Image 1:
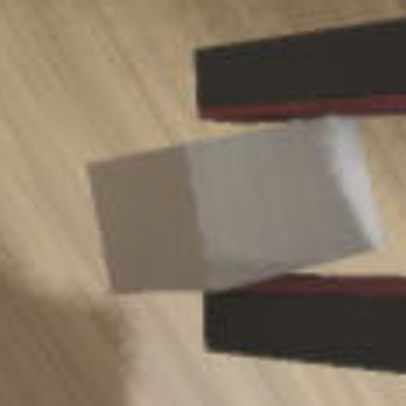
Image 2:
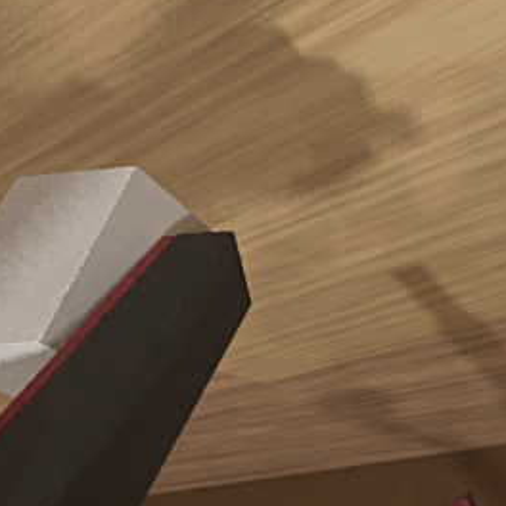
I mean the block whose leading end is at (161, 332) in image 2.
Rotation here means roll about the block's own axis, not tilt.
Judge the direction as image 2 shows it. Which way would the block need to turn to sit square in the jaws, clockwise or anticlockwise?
Anticlockwise

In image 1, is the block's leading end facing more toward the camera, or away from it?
Toward
